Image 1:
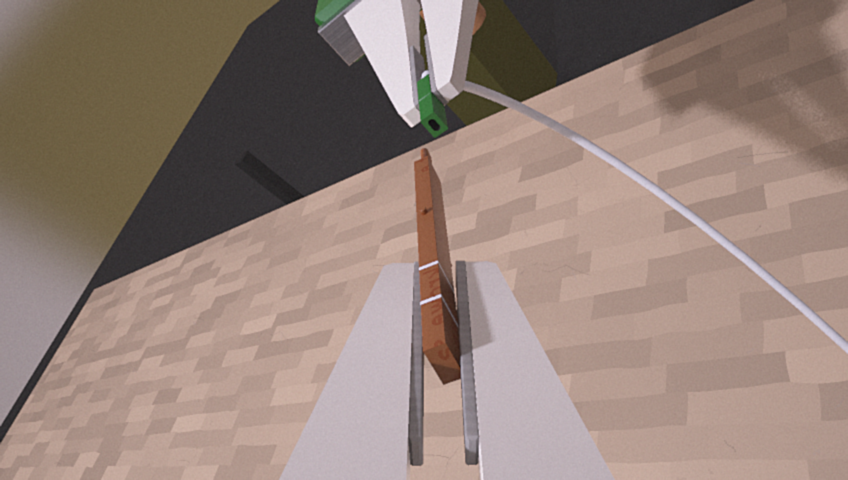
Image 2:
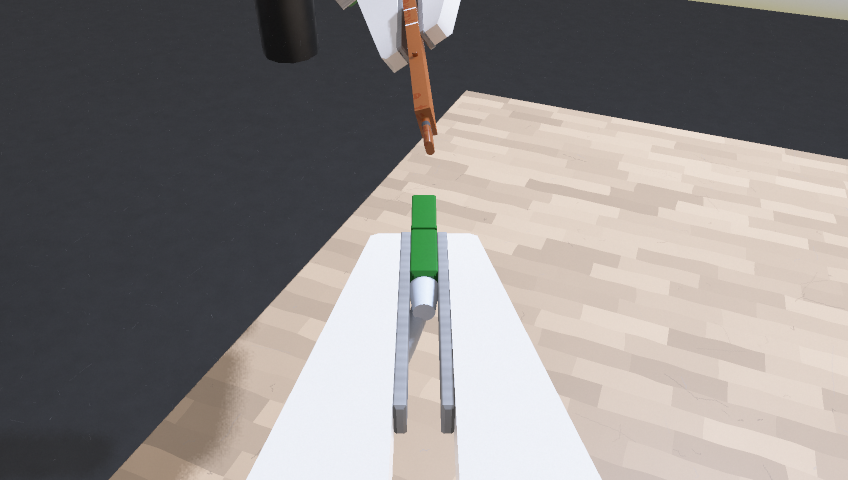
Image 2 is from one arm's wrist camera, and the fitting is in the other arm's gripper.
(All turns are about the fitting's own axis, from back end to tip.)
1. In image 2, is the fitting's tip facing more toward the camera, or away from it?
Toward

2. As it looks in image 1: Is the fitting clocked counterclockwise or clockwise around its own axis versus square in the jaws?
Counterclockwise

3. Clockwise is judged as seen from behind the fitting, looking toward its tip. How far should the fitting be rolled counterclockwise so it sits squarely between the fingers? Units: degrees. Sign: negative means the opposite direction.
-22

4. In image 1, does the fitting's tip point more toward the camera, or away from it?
Away

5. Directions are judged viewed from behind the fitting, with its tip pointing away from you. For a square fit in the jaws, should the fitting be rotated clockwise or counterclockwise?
Clockwise

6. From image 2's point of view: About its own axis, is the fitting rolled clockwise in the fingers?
Yes
